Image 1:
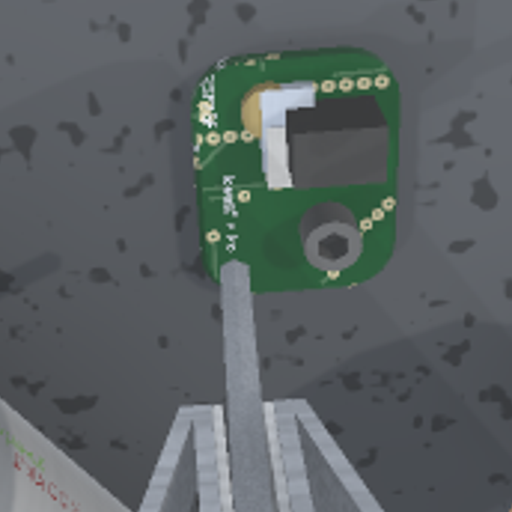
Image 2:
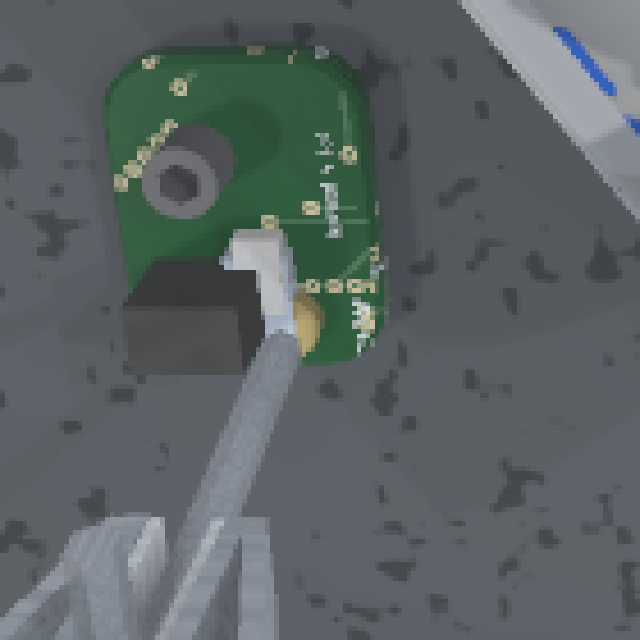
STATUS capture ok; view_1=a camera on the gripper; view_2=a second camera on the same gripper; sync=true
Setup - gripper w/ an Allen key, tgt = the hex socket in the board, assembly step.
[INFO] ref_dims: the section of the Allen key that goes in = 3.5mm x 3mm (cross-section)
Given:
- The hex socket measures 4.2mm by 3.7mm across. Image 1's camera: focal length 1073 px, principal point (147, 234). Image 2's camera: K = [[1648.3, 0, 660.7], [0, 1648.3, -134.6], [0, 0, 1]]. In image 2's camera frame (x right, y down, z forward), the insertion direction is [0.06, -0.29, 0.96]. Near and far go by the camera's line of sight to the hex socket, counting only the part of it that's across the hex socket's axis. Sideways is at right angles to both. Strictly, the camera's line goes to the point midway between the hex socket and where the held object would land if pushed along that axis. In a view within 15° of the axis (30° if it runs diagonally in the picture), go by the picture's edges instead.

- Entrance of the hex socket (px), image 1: (333, 247)
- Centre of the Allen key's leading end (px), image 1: (234, 272)
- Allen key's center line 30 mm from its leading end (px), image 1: (248, 457)
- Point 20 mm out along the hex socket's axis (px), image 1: (362, 344)
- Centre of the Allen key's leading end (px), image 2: (282, 345)
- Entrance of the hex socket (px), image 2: (179, 184)
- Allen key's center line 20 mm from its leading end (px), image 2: (216, 507)
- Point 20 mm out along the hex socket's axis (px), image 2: (94, 301)
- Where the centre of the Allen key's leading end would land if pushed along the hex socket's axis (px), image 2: (327, 253)
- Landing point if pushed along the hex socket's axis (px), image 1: (224, 204)

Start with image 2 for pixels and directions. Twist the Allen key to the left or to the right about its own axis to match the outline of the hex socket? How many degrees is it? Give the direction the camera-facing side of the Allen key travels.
Left, 1°

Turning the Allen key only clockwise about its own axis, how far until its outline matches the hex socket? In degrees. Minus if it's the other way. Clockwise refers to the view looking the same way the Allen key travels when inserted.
-1

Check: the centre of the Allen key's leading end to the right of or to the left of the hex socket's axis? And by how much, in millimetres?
Right, 15.0 mm

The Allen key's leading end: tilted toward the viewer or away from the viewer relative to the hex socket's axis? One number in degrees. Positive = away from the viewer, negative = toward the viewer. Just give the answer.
0

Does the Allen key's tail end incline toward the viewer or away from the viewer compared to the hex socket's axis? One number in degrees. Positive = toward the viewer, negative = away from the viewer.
0

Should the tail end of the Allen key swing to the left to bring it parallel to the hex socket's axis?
Yes

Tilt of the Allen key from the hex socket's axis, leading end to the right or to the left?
Left

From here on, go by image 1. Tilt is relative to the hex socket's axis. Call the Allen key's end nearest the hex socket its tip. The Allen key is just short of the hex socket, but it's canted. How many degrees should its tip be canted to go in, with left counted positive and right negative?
+2°
